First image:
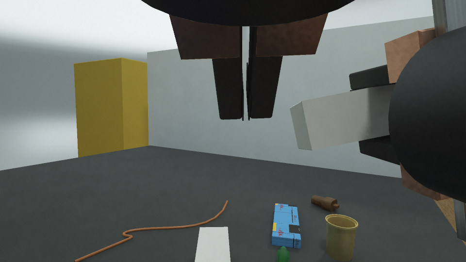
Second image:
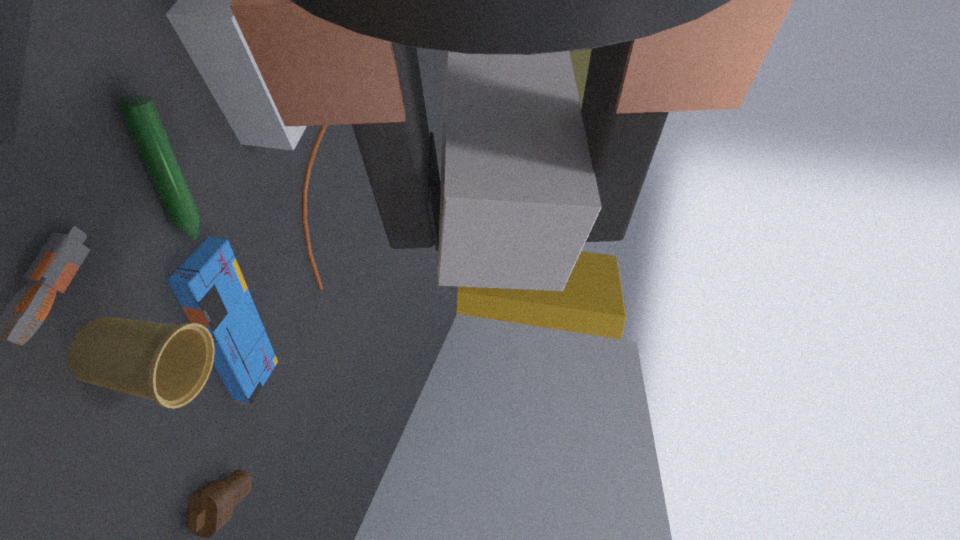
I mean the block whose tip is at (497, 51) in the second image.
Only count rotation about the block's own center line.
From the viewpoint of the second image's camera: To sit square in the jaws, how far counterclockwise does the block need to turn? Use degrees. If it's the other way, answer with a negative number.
8.3
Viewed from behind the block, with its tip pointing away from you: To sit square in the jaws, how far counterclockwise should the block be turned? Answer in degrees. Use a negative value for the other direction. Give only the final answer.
8.3
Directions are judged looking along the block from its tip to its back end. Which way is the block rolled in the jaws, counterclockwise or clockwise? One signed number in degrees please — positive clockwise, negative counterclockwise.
-8.3
